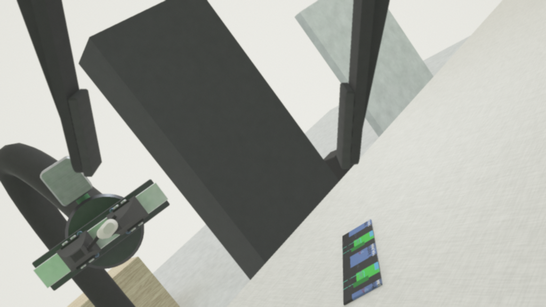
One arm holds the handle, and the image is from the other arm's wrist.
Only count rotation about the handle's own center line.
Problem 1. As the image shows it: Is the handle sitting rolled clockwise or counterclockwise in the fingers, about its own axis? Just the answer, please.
Counterclockwise

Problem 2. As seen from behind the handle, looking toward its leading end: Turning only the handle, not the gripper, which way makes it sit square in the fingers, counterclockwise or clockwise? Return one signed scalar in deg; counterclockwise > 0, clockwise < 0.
16

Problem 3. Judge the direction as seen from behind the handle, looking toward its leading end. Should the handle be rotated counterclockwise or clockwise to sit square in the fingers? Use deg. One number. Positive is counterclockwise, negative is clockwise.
16

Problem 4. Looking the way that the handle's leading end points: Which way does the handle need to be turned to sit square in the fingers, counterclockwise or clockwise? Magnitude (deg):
16 degrees counterclockwise
